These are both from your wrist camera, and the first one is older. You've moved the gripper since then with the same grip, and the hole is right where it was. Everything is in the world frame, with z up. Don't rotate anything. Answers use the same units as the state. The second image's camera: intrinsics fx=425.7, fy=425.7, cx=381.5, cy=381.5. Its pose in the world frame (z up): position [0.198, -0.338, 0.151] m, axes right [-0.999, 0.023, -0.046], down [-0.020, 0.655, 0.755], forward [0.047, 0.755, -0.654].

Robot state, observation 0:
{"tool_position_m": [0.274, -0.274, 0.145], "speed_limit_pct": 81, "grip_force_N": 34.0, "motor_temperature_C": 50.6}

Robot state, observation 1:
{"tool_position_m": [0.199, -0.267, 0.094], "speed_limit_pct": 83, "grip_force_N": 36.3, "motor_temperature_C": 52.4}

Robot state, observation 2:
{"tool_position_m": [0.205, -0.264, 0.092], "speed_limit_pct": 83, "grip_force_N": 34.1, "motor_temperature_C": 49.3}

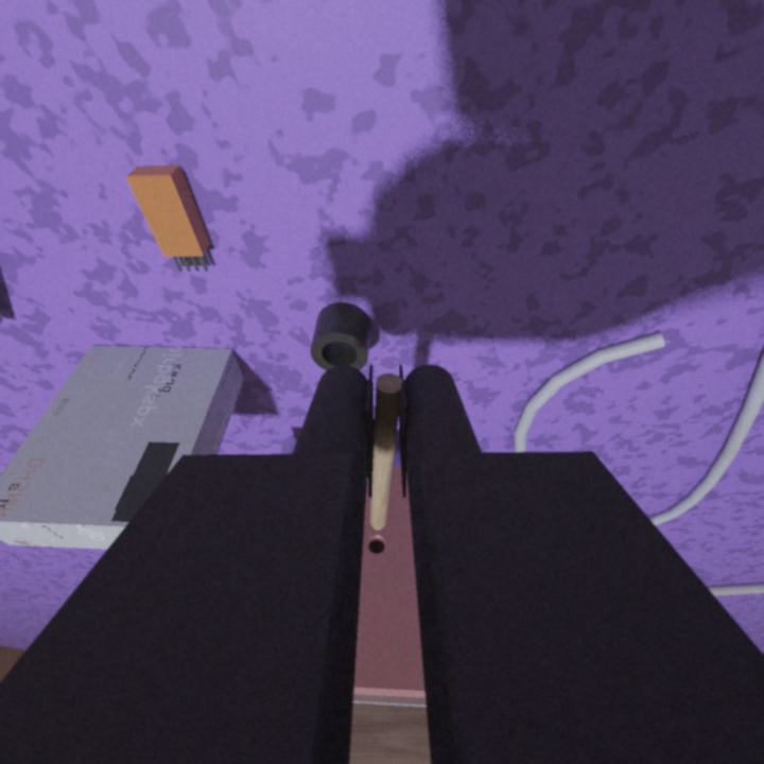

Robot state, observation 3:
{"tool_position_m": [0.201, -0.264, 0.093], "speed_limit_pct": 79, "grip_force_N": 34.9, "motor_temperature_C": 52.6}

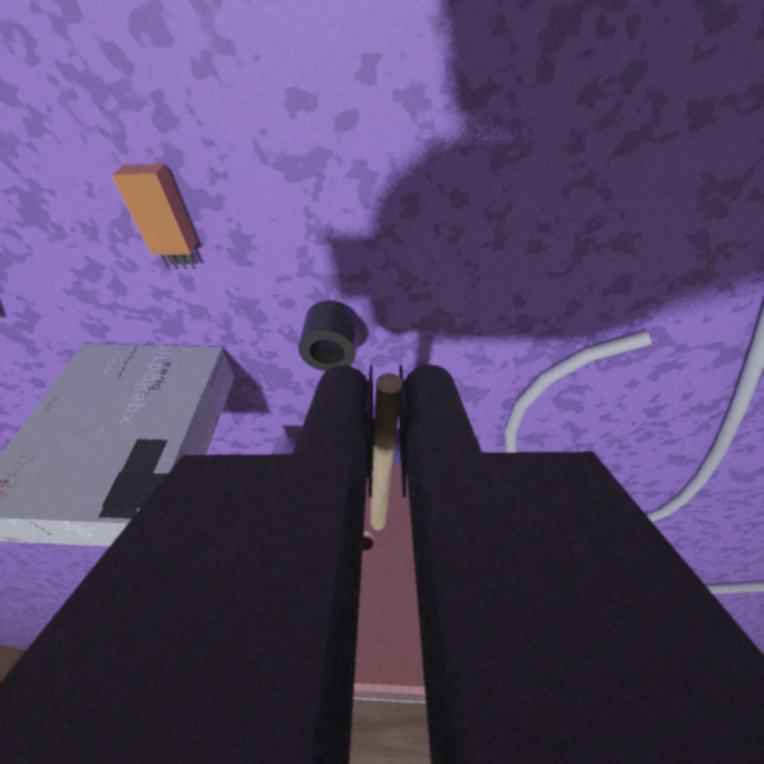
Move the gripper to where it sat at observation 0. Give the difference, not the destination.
[0.073, -0.010, 0.052]
